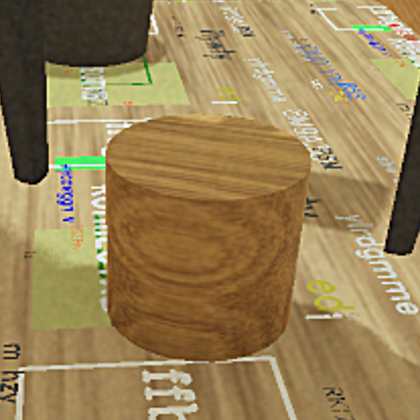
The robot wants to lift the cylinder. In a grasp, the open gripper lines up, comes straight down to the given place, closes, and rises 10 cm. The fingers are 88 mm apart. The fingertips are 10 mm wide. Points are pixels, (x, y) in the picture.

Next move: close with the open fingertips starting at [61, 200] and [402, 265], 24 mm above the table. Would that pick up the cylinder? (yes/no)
yes
